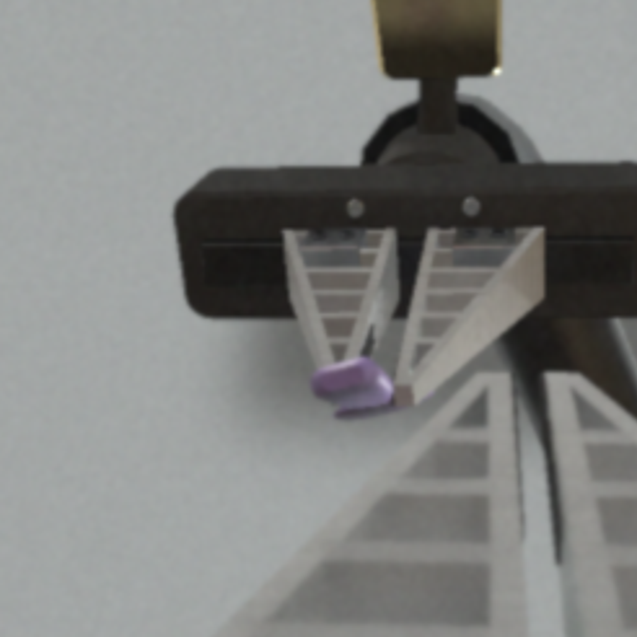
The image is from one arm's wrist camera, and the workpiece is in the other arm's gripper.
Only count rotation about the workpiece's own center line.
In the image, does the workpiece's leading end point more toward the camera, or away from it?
Toward
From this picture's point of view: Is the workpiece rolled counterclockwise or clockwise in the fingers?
Counterclockwise
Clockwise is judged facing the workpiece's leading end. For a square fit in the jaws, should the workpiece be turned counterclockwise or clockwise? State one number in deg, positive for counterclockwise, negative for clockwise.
-16
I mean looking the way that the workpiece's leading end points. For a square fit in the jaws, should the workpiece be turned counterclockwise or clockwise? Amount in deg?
Counterclockwise, 16 degrees
